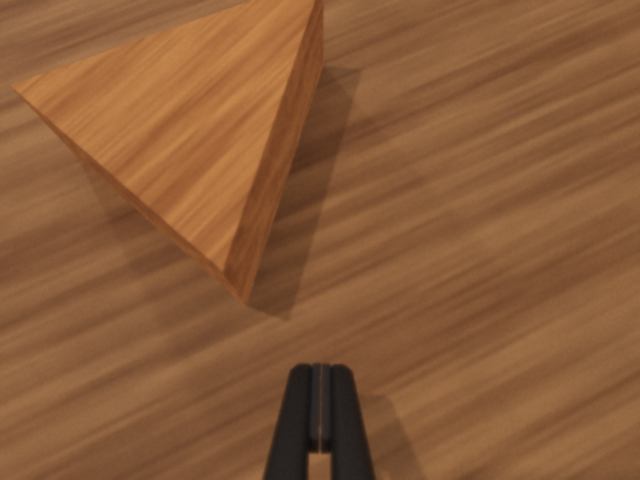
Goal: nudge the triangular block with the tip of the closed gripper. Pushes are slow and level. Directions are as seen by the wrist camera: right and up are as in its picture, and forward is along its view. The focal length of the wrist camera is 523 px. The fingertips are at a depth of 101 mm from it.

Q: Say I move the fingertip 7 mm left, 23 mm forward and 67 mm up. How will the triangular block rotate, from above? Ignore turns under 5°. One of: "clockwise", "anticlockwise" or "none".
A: anticlockwise

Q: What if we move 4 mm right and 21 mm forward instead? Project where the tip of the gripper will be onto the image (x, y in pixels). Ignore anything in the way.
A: (337, 348)

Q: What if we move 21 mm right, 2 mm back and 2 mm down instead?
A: (434, 384)
